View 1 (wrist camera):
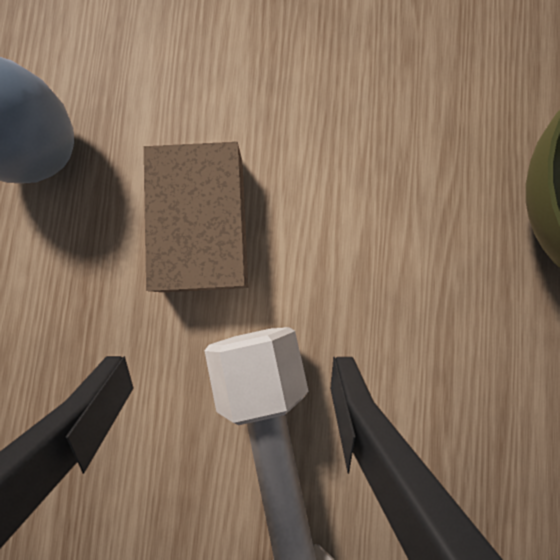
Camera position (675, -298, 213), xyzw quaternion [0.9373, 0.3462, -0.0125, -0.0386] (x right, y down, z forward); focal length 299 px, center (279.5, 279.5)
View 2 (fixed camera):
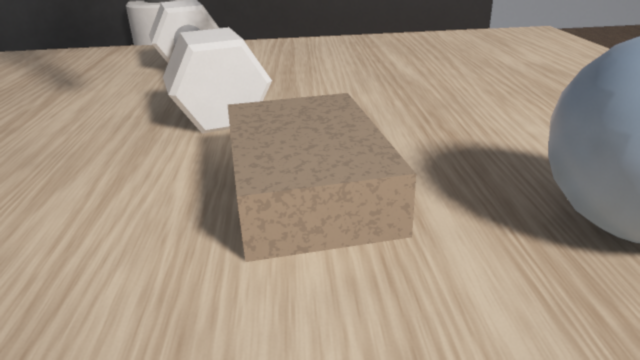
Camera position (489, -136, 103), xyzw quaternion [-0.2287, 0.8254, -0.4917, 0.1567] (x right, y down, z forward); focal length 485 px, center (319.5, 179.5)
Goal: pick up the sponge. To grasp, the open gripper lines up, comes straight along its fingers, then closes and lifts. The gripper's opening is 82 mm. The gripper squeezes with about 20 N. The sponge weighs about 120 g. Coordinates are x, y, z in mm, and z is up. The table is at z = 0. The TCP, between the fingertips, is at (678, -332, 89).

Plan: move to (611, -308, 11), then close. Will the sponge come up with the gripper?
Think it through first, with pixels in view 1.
Open fingertips: (138, 254) and (258, 254)
Their height above the table: 11 mm
Way in: clear.
The fingers overlap it by 22 mm from their tips.
Width at the pads: 61 mm
Once gripped, the pads press on it head-on.
Weight: about 120 g
Center of mass: (198, 220)
The pads can hold that.
Answer: Yes.

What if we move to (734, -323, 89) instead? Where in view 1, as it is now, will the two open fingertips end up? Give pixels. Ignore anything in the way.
(248, 447) and (453, 447)

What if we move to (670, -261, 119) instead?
(215, 205) and (468, 206)

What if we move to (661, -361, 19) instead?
(133, 365) and (263, 365)

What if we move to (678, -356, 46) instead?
(139, 388) and (290, 388)

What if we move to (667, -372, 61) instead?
(86, 406) and (252, 406)

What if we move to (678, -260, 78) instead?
(249, 244) and (427, 245)

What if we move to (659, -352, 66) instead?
(95, 367) and (266, 367)

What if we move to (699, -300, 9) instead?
(243, 329) and (365, 329)
